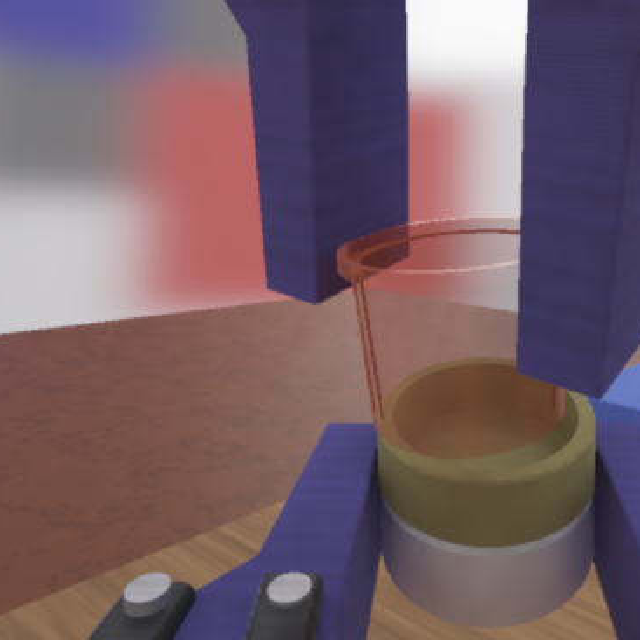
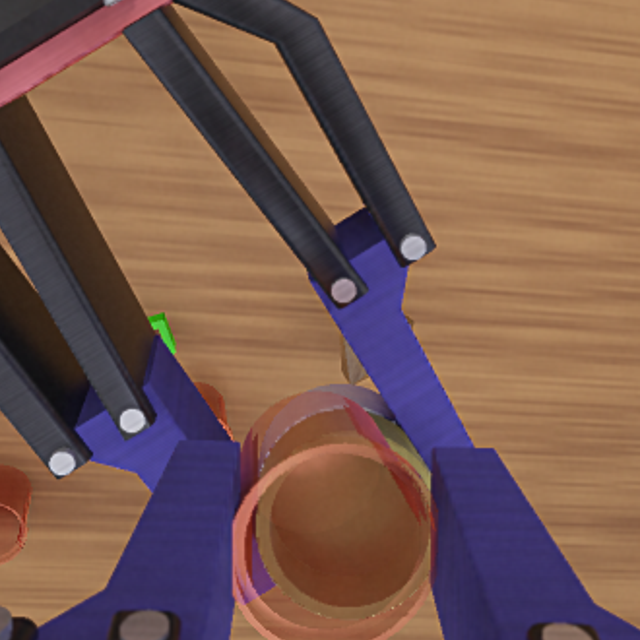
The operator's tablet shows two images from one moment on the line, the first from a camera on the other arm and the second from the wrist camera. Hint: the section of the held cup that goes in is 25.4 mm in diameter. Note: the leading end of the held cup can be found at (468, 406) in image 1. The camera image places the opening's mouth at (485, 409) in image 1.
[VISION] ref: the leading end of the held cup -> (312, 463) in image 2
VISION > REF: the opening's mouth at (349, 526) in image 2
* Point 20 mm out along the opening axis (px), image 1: (484, 293)
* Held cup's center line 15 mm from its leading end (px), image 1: (459, 295)
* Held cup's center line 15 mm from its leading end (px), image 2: (327, 518)
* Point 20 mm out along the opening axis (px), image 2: (361, 599)
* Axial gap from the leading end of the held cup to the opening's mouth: 12.3 mm
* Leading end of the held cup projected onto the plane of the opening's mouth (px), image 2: (309, 430)
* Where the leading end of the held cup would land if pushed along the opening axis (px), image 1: (469, 490)
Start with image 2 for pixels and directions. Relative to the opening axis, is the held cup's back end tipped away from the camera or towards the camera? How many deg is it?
4° away
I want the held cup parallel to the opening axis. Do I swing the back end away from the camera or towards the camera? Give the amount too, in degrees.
4° towards
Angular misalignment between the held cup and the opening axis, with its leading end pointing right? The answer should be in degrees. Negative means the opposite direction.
-6
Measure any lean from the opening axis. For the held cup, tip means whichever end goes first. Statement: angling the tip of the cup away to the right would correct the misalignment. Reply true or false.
true
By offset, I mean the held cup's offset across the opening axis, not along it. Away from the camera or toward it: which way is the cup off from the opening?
toward
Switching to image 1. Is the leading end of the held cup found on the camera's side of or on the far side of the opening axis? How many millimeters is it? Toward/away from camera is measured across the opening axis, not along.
19.4 mm to the camera's side
